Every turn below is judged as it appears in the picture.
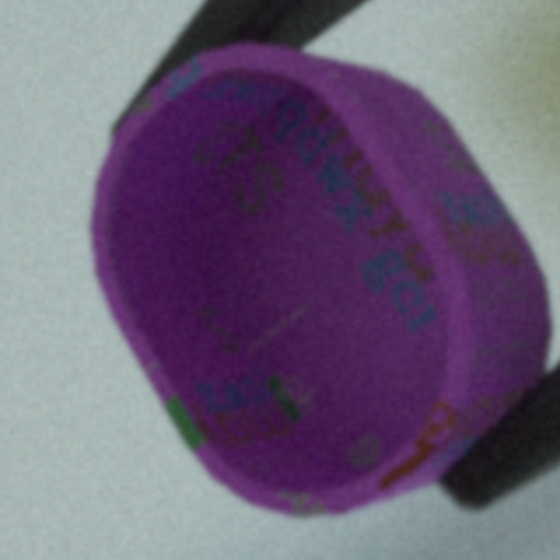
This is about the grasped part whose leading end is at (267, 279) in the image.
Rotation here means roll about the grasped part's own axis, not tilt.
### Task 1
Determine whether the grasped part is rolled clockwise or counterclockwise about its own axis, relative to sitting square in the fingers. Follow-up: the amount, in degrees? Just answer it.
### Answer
clockwise, 13°
